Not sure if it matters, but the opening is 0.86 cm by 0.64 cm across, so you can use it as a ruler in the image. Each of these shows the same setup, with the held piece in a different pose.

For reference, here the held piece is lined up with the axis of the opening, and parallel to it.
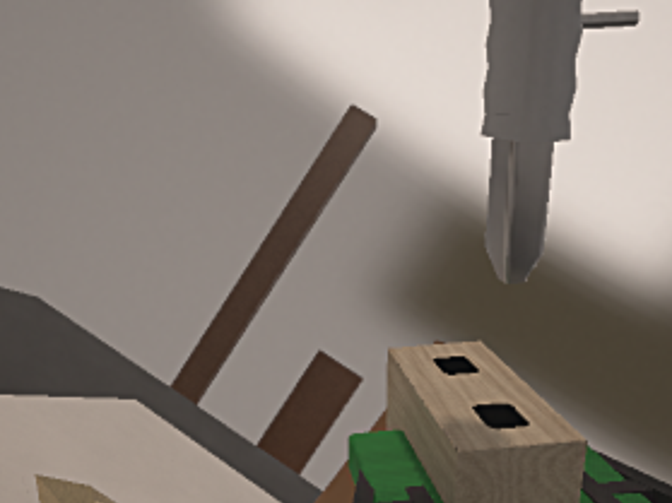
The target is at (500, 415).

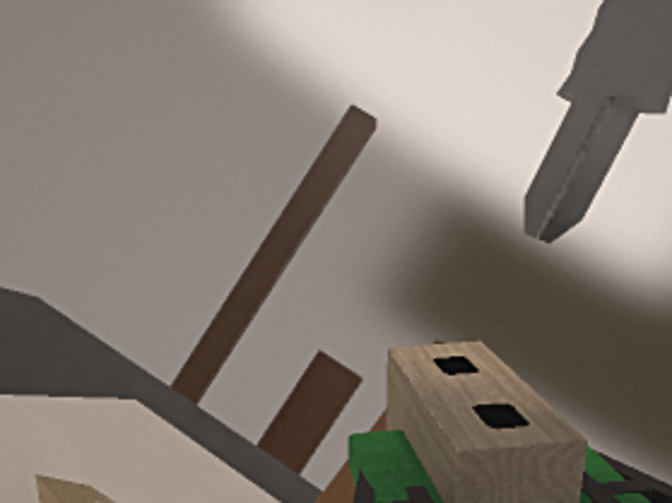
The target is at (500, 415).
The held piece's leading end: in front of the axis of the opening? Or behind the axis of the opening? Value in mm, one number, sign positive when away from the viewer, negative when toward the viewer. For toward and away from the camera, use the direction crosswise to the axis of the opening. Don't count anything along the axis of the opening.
3.1
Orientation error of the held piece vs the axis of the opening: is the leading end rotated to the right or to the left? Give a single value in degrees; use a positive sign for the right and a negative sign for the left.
-22

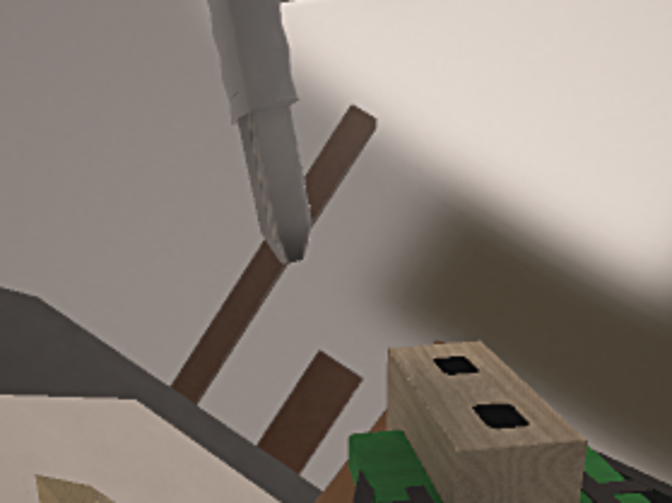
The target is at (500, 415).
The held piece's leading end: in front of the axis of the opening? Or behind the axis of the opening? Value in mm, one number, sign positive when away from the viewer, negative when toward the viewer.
-8.4
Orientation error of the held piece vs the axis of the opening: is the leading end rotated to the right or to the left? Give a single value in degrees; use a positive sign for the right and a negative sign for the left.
10

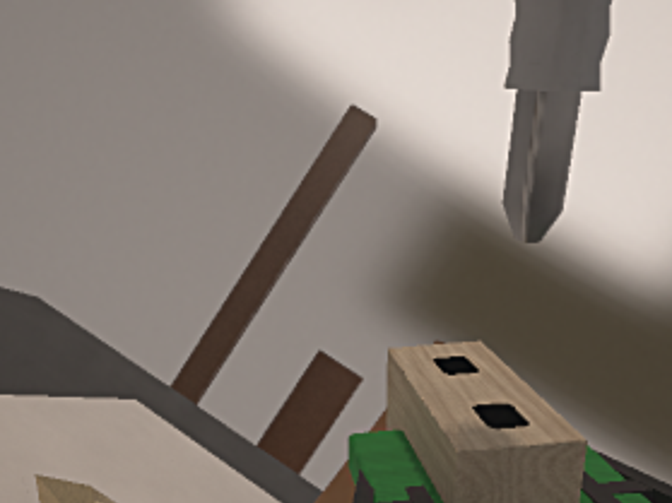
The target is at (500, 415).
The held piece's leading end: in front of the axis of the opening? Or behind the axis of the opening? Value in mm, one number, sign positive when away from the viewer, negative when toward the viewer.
0.7
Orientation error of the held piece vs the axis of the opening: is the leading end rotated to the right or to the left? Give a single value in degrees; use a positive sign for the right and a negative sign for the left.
-3

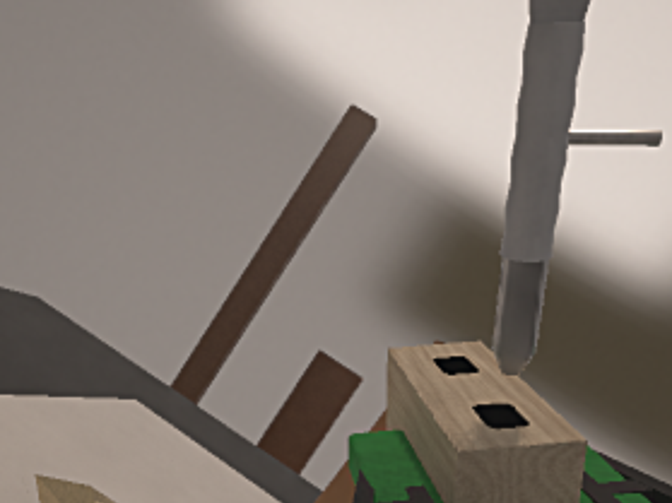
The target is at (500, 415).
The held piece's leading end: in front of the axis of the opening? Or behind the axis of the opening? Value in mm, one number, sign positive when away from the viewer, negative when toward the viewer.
-1.9
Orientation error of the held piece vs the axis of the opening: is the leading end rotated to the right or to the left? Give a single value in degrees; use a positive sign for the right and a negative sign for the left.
-2

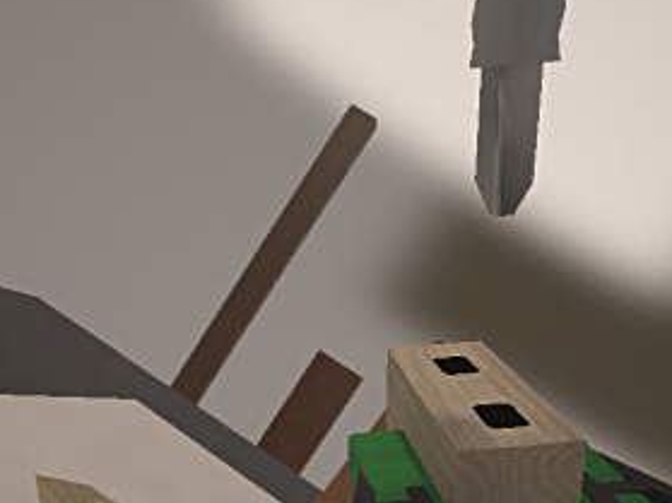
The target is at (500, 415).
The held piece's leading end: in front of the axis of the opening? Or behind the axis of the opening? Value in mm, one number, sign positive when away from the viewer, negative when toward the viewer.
3.3
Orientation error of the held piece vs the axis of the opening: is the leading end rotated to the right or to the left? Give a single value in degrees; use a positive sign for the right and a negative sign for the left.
0

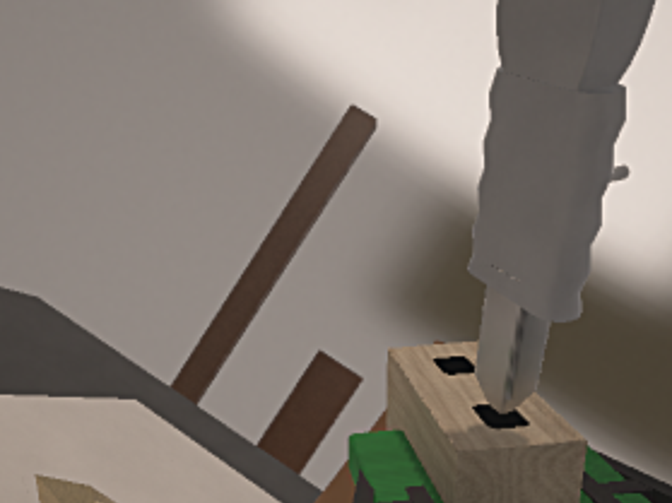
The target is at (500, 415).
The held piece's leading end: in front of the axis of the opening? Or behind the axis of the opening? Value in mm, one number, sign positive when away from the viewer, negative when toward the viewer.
-3.5
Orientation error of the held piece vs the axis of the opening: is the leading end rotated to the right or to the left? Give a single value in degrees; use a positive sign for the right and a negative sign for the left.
-4

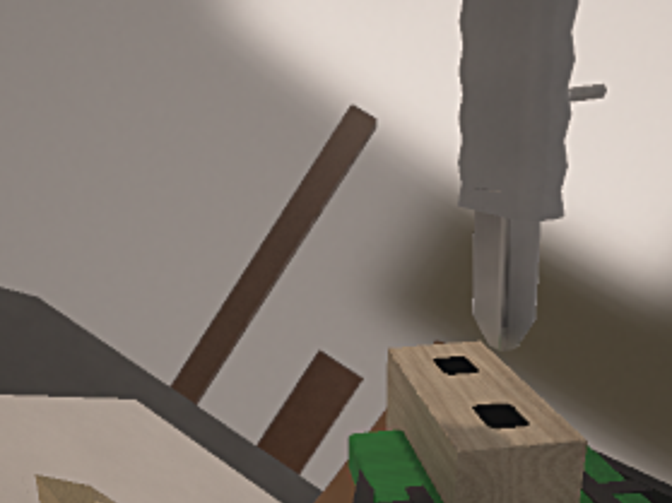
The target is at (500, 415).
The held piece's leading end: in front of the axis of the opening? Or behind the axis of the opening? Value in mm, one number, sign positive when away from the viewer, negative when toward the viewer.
-3.4
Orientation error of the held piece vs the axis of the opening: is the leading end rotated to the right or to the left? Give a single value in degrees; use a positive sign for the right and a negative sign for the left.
2
